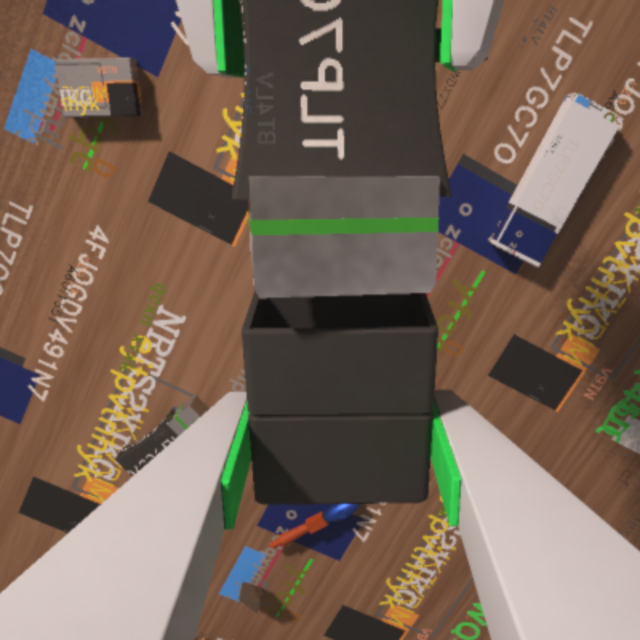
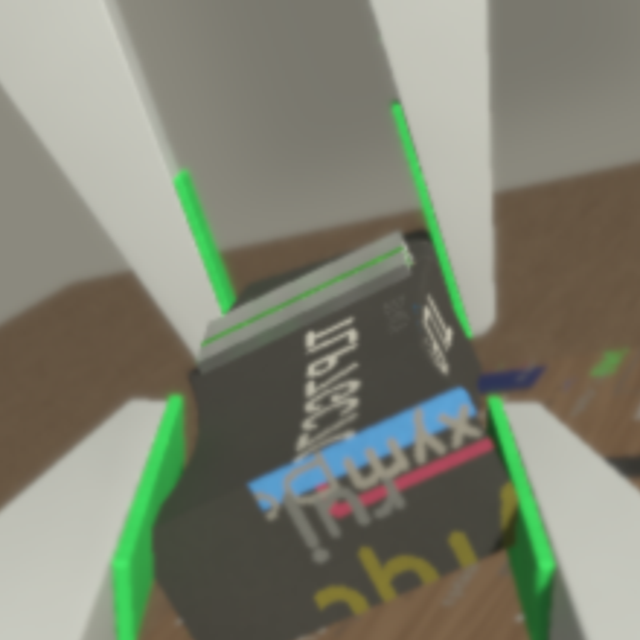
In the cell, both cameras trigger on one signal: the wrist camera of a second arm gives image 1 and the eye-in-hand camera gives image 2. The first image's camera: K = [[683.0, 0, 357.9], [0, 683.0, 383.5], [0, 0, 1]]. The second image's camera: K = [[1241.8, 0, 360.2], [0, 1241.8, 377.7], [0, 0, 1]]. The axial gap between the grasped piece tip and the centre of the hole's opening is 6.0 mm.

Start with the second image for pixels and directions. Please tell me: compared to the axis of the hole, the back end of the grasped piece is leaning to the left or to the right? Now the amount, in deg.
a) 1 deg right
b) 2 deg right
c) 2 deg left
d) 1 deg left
b
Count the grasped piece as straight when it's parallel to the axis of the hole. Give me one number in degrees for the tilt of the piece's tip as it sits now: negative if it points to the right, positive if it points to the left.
+2°
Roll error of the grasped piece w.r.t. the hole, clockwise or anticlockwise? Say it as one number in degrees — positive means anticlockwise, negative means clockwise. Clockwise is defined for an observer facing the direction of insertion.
8
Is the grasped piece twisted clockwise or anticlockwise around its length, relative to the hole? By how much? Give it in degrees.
8 deg anticlockwise
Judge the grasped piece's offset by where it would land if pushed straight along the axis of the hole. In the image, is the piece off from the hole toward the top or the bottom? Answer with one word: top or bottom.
top
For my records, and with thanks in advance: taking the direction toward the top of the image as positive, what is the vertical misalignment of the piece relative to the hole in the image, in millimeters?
+5.9 mm
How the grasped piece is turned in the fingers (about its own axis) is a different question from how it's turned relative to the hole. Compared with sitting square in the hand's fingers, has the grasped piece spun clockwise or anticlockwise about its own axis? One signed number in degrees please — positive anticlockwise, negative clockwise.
27
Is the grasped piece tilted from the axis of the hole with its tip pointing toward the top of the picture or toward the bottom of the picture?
up
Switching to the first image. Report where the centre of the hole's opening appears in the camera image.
[340, 306]
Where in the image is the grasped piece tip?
[338, 284]
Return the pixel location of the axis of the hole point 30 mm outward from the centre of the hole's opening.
[338, 126]
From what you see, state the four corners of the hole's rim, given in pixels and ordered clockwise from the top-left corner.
[261, 287], [417, 286], [430, 327], [249, 328]
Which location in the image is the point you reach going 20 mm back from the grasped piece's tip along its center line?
[337, 157]
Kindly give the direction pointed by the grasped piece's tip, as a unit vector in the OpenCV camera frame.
[0.00, 0.95, 0.33]
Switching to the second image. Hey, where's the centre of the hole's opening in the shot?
[349, 368]
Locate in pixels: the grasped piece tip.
[335, 334]
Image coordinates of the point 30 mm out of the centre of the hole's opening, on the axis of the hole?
[340, 424]
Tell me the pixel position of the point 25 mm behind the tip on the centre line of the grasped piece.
[334, 403]
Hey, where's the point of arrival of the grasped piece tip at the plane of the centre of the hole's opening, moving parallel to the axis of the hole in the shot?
[337, 326]
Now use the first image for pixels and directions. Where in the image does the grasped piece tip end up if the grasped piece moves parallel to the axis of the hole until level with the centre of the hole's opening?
[338, 318]
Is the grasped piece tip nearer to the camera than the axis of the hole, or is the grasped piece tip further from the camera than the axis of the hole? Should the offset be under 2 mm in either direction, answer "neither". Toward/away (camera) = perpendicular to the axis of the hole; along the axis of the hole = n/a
nearer
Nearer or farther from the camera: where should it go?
farther
